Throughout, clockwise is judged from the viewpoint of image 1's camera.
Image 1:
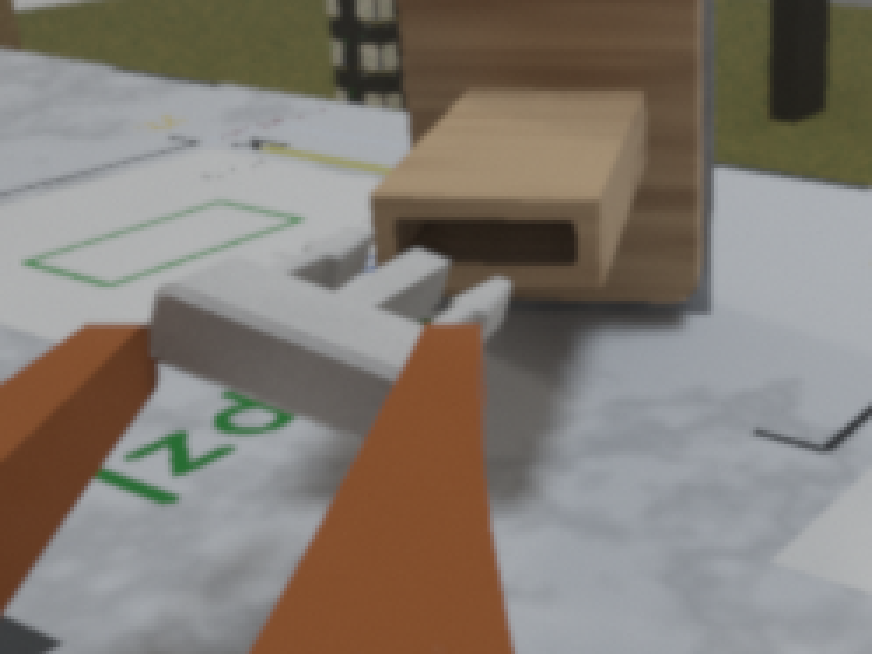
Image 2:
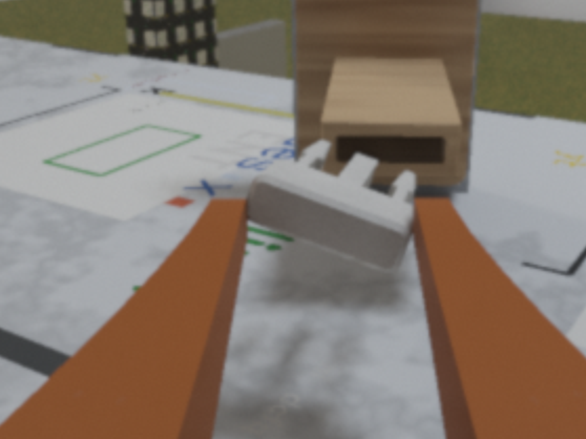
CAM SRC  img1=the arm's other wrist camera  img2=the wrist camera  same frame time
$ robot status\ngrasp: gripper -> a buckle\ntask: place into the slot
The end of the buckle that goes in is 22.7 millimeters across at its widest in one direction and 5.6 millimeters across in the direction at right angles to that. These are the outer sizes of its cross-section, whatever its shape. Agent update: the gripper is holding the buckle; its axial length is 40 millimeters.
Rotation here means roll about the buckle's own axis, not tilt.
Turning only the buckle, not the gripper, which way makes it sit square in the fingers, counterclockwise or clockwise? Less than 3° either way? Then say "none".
Counterclockwise
